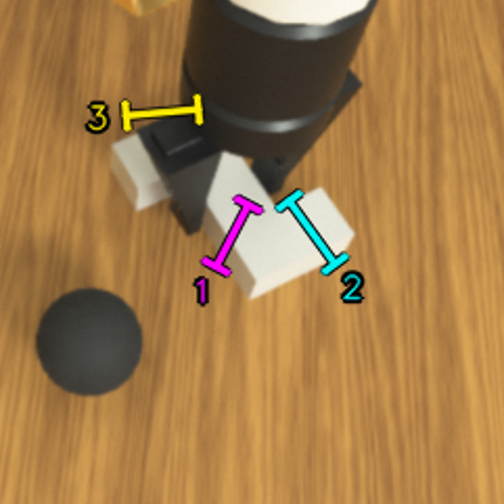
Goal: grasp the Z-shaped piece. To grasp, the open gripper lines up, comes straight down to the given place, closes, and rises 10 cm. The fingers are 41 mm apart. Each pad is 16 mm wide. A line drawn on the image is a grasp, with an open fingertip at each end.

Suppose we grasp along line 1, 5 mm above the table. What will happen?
A finger hits the Z-shaped piece on the way in.
